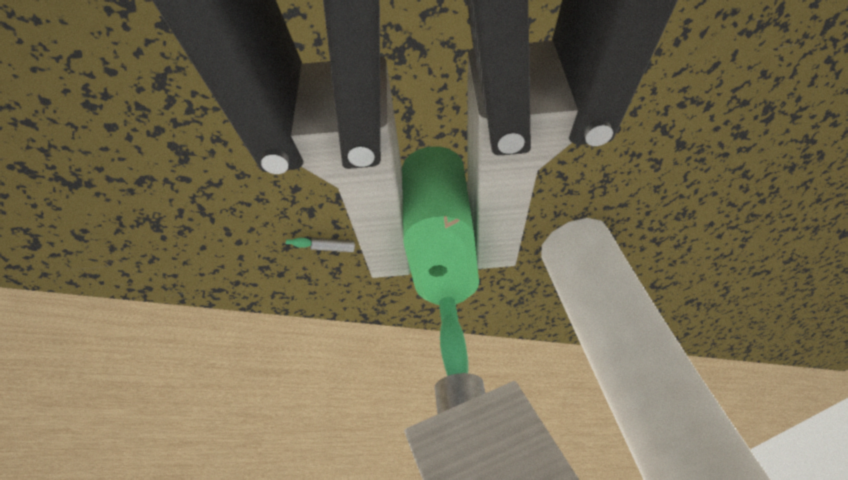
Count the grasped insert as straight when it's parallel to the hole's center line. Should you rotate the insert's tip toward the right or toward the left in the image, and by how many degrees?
Toward the right, 2.4°

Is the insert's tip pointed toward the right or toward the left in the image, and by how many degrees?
Toward the left, 2.4°

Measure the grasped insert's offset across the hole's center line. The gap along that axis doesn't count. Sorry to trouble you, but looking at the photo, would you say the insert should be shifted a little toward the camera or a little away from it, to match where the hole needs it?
toward

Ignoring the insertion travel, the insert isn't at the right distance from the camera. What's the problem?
It's too far from the camera.

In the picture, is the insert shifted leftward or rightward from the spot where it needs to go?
It's shifted rightward.
